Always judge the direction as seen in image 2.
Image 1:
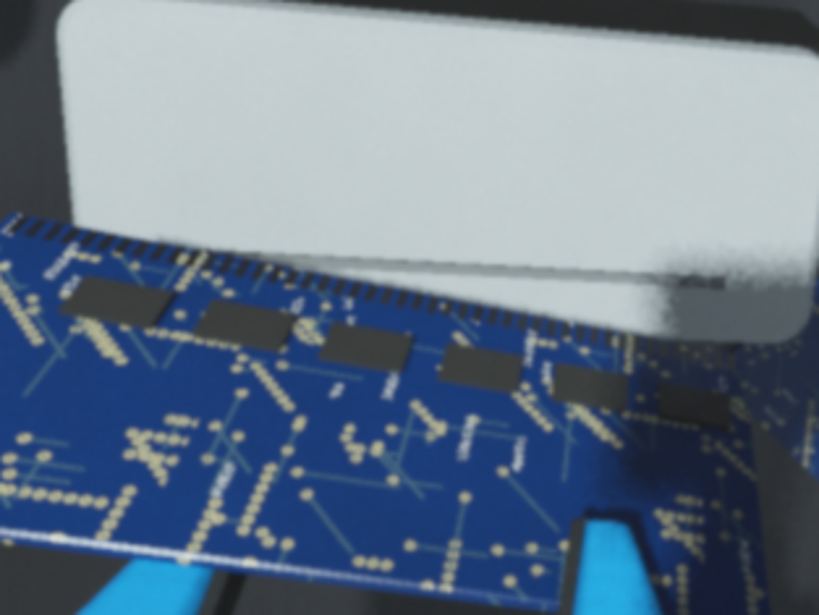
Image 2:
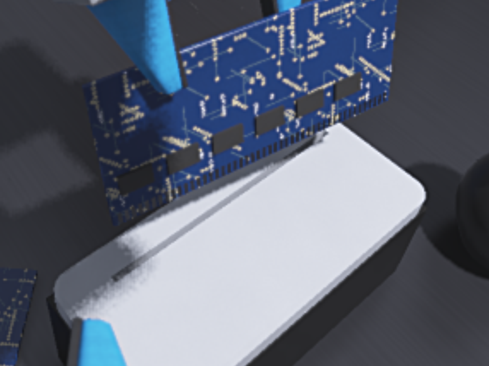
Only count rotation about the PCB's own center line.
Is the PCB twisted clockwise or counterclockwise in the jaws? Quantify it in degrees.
10.9 deg clockwise
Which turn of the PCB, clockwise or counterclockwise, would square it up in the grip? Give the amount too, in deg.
10.9 deg counterclockwise
